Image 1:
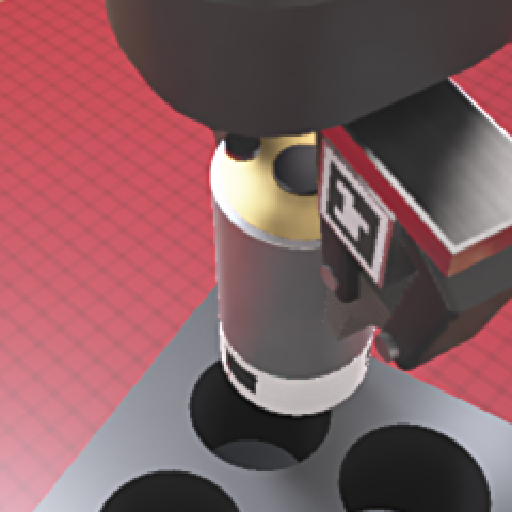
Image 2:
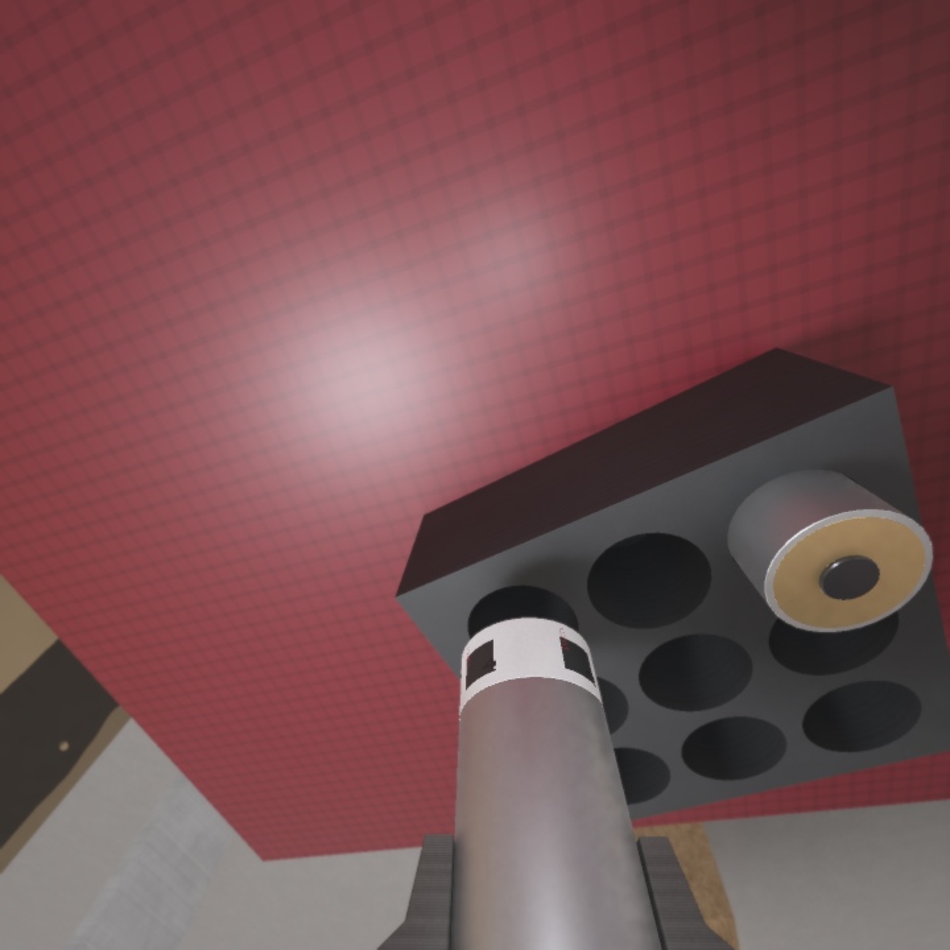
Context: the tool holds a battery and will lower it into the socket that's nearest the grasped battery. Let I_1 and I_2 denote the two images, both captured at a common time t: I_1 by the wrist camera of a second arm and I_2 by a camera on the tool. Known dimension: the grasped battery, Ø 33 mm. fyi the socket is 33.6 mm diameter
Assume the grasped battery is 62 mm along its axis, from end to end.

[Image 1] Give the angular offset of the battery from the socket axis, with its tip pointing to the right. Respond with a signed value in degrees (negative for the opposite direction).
3

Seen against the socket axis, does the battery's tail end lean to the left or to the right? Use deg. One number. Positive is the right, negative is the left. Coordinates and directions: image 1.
-3

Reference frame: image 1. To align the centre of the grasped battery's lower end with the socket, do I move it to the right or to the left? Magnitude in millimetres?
Left, 6 mm

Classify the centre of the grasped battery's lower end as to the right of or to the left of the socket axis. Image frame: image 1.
Right

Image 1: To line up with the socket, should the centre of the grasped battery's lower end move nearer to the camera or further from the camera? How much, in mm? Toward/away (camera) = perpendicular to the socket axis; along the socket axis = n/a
Nearer, 5 mm

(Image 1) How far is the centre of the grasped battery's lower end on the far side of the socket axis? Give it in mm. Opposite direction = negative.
5

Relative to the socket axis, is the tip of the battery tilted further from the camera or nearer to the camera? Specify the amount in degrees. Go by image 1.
Further, 7°

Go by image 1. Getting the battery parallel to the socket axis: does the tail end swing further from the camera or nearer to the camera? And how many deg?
Further, 7°
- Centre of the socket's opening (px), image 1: (260, 407)
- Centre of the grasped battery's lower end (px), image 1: (294, 348)
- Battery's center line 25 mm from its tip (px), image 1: (298, 286)
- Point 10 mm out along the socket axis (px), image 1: (262, 383)
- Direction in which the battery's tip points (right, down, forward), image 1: [0.05, 0.60, 0.80]
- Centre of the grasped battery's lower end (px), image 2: (525, 660)
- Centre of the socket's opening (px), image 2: (522, 629)
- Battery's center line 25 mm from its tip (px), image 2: (535, 764)
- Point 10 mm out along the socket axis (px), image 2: (523, 655)
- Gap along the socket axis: 19 mm
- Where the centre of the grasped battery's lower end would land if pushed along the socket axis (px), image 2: (524, 610)
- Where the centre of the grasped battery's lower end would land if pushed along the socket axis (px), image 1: (287, 395)

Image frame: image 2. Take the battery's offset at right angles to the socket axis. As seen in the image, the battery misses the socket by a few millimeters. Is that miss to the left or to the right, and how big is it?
To the right, 1 mm

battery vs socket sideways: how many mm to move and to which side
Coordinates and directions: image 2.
1 mm, left

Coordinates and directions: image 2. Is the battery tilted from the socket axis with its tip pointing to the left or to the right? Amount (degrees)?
Left, 3°

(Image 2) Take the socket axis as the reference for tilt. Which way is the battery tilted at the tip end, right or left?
Left
